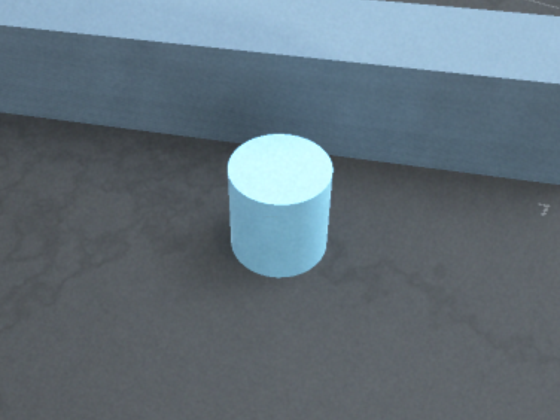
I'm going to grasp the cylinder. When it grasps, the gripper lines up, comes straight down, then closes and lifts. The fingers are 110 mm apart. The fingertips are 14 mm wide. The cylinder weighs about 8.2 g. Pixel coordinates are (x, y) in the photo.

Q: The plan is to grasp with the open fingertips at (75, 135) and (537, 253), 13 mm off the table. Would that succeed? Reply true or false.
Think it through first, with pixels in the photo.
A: Way in: clear.
The fingers overlap it by 10 mm from their tips.
Width at the pads: 22 mm
Once gripped, the pads press on it head-on.
Weight: about 8.2 g
Center of mass: (279, 205), 4 mm horizontally from the middle of where it's gripped
The pads can hold that.
Answer: true
